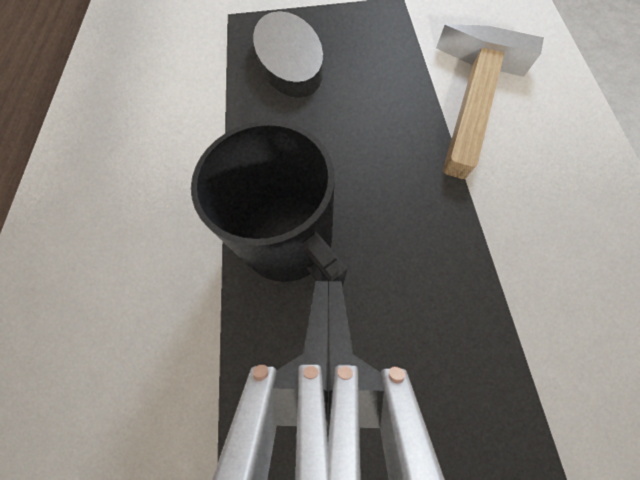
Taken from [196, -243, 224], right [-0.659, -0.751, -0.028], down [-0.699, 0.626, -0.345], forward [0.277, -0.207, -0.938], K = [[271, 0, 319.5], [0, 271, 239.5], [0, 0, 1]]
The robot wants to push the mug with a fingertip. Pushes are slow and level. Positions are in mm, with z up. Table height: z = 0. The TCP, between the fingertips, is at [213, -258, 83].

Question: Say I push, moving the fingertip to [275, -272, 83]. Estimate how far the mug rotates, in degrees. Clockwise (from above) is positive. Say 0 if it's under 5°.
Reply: 0
